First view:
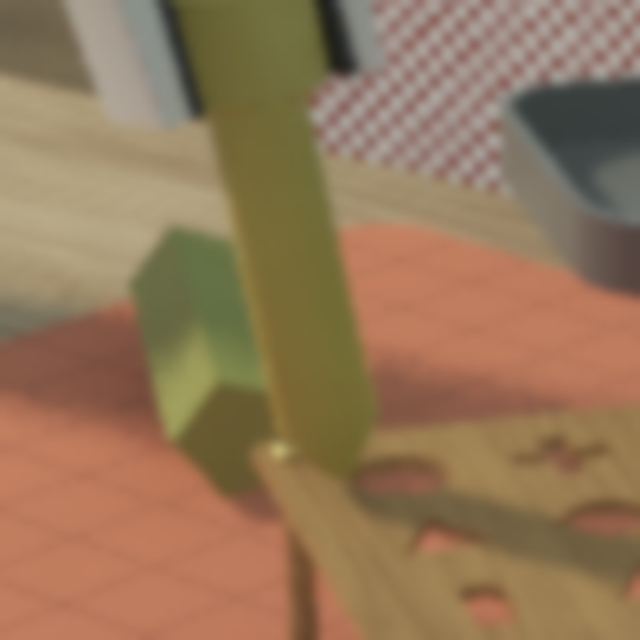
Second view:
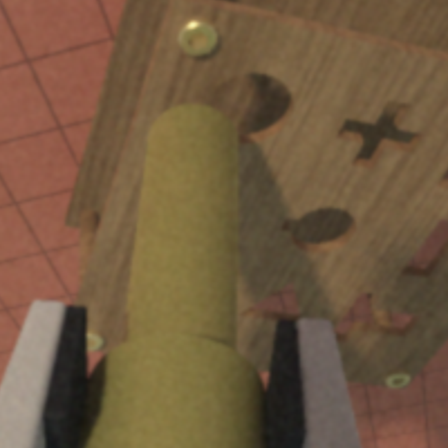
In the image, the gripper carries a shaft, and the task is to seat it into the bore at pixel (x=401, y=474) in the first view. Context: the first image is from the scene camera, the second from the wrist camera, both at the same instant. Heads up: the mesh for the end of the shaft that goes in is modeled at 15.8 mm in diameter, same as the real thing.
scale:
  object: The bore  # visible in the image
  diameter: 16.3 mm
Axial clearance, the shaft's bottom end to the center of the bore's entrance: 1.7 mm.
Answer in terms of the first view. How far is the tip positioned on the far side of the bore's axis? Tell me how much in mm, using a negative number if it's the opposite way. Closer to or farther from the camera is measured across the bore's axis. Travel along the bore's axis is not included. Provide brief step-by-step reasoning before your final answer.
The first view: tip at (341, 476), bore at (401, 474)
The second view: tip at (195, 113), bore at (249, 109)
Let g be the gap along the axis, d the offset away from the first view's camera, and s the offset to the right in the first view
s ≈ -9.3 mm
In the first view it looks 0.0 mm out along the axis: 0.92 g + 0.39 d = 0.0
In the second view it looks -1.2 mm out along the axis: 0.64 g - 0.59 d + 0.5 s = -1.2
Solving: g = 1.7 mm, d = -4.0 mm
So: -4.0

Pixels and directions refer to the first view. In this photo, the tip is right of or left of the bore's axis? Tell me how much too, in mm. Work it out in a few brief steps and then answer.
Tip at (341, 476), bore at (401, 474)
Gap along the axis ≈ 1.7 mm
Pushed straight in, it lands at (341, 485)
Its miss has a component of 59.6 px left
Scale that way ≈ 6.4 px/mm
Offset = 59.6 / 6.4 = 9.3 mm
So: left, 9.3 mm

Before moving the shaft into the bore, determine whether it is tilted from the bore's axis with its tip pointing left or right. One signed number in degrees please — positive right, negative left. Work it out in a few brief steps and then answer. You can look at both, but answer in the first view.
Tip at (341, 476)
50 mm back along its center line: (275, 187)
If it were straight, that would be at (326, 187)
The difference has a component of 51.5 px left
At about 6.69 px/mm, that's 51.5 / 6.69 = 7.7 mm
Its rear end leans asin(7.7 / 50) = 9° that way, so its tip points right
So: 9
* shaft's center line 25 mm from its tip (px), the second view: (189, 198)
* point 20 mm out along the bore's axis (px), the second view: (261, 185)
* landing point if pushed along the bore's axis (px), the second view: (194, 107)

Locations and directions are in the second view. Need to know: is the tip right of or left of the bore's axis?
left

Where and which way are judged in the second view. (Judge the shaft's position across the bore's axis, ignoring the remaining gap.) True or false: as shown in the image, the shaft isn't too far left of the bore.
False

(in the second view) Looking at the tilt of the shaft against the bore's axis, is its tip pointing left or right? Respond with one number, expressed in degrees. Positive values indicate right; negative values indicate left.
5

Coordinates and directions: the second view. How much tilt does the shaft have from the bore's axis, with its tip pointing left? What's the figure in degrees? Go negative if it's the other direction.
-5
